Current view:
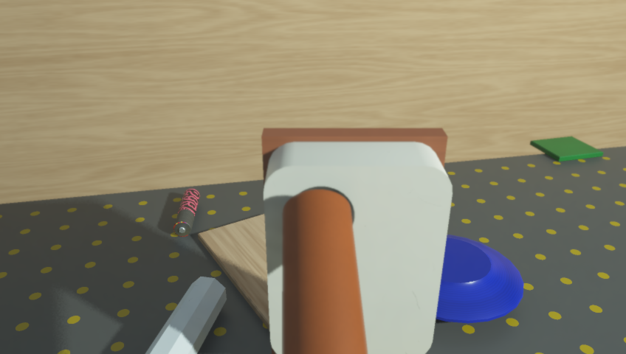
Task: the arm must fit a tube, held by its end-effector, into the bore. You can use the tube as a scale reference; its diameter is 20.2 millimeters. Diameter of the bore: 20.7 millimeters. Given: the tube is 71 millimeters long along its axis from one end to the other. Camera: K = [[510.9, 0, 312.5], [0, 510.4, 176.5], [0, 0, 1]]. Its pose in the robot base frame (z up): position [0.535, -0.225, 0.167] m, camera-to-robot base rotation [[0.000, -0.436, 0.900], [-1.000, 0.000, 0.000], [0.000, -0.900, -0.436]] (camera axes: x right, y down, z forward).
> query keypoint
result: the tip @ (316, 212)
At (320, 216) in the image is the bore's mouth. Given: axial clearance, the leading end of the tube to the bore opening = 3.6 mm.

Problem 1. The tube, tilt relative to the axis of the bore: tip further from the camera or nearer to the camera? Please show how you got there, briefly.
If it were straight, the tube would be seen about 30° from end-on
It's seen about 50° from end-on
Its rear end leans 50 - 30 = 20° further from the camera, so its tip points nearer to the camera
Answer: nearer
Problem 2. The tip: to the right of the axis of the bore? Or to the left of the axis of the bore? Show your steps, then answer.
Tip at (316, 212), bore at (320, 216)
Gap along the axis ≈ 3.6 mm
Pushed straight in, it lands at (316, 206)
Its miss has a component of 4.0 px to the left
Scale that way ≈ 3.29 px/mm
Offset = 4.0 / 3.29 = 1.2 mm
Answer: left
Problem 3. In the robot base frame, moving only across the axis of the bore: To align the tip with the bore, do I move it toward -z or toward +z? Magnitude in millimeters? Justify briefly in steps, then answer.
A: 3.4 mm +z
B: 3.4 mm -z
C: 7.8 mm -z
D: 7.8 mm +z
Move to the right ≈ 1.2 mm, along [0.00, -1.00, 0.02]
Move further from the camera ≈ 3.4 mm, along [0.00, -0.02, -1.00]
z: 1.2 × 0.02 + 3.4 × -1.0 = -3.4 mm
Answer: B
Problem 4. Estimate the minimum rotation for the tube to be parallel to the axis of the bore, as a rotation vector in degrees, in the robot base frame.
[0, 20, -2]
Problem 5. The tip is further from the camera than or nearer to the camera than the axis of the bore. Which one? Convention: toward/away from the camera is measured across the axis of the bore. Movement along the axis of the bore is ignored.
nearer
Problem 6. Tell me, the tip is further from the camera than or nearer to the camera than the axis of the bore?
nearer
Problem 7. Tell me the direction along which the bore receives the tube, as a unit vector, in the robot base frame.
[1.00, 0.00, 0.00]
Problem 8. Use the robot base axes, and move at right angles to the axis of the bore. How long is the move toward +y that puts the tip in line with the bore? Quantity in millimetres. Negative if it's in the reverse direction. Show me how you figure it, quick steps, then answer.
Move to the right ≈ 1.2 mm, along [0.00, -1.00, 0.02]
Move further from the camera ≈ 3.4 mm, along [0.00, -0.02, -1.00]
y: 1.2 × -1.0 + 3.4 × -0.02 = -1.3 mm
Answer: -1.3
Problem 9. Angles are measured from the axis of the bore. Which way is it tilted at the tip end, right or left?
left
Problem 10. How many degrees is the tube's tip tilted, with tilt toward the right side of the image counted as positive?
-2°
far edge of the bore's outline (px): (321, 244)
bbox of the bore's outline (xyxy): [287, 186, 354, 244]
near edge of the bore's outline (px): (320, 186)
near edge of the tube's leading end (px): (316, 189)
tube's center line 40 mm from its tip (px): (323, 339)
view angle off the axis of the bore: 30 degrees
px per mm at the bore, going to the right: 3.3
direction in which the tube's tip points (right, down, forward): [-0.04, -0.72, 0.70]
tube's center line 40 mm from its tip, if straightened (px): (317, 301)
